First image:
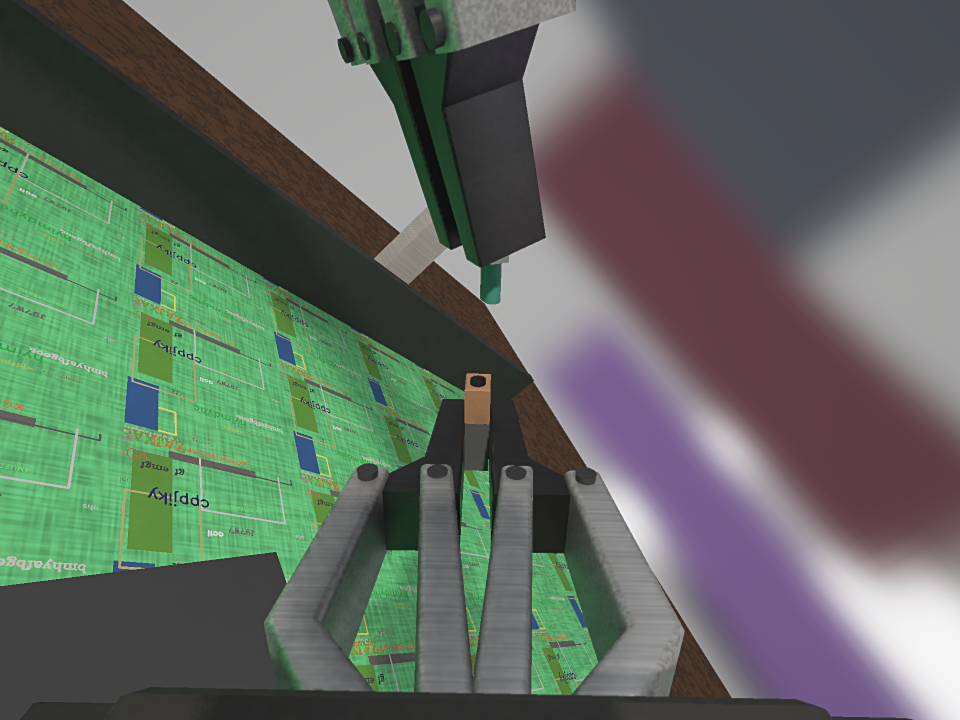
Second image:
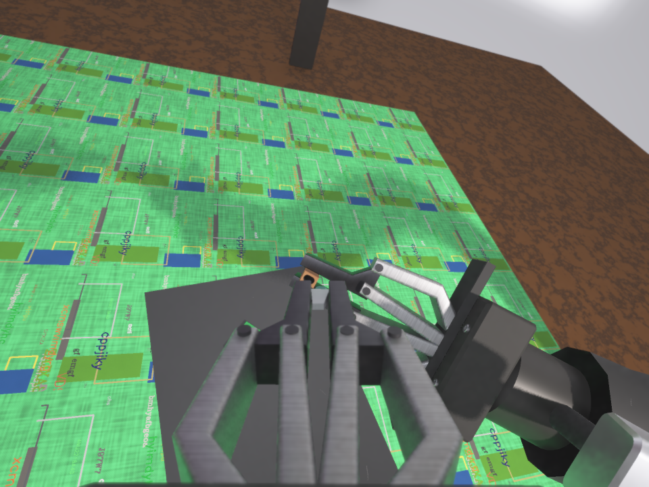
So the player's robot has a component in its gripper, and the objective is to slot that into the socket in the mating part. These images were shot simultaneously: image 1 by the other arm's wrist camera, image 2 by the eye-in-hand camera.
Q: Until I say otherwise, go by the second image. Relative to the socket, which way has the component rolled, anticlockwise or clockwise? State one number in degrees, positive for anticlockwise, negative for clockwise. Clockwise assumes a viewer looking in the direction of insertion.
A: 28
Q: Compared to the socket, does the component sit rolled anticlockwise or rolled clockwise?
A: Anticlockwise
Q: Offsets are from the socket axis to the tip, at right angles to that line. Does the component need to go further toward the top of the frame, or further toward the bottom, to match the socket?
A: Further toward the top
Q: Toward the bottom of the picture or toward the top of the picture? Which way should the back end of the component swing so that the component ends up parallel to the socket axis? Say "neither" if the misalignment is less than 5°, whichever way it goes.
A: neither
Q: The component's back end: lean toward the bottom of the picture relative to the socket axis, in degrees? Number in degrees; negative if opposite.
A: -1
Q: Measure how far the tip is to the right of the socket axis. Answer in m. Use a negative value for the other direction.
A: 0.0066
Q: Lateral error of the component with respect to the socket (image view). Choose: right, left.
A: Right
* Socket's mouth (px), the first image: (478, 381)
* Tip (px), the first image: (490, 300)
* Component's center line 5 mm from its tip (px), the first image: (490, 279)
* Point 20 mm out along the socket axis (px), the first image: (479, 311)
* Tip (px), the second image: (320, 290)
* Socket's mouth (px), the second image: (308, 279)
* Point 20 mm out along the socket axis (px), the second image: (307, 286)
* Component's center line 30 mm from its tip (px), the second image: (318, 304)
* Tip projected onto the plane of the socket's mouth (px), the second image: (320, 280)
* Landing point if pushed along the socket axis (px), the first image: (487, 393)
